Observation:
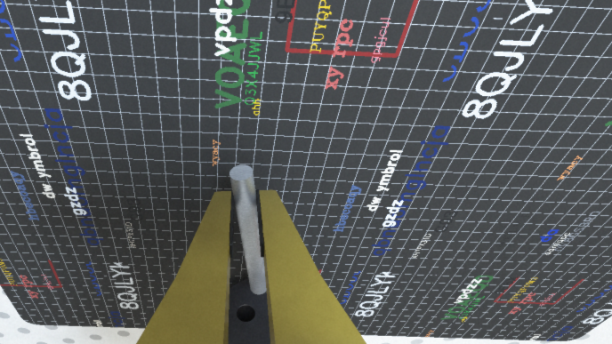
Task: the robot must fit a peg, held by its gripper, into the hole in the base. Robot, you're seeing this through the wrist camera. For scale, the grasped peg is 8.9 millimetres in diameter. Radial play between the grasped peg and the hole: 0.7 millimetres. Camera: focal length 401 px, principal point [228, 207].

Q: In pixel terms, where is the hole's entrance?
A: [245, 313]
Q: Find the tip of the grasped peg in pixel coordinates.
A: [258, 287]
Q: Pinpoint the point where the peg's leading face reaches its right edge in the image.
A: [267, 286]
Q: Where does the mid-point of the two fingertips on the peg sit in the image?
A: [245, 195]
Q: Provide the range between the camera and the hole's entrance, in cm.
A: 23.1 cm
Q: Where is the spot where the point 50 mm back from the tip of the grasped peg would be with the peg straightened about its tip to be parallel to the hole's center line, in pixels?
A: [259, 221]
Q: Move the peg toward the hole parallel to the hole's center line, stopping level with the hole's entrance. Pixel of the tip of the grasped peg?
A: [258, 310]
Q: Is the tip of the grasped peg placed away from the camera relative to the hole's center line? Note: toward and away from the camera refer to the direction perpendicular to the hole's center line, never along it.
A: yes
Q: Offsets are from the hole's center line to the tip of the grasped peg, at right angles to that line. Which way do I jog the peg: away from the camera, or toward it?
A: toward
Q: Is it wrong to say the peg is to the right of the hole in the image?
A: No
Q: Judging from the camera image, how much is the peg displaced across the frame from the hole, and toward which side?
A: 7.2 mm toward the right
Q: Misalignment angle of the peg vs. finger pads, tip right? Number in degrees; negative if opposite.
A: 5
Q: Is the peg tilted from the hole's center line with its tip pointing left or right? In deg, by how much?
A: right, 5 degrees
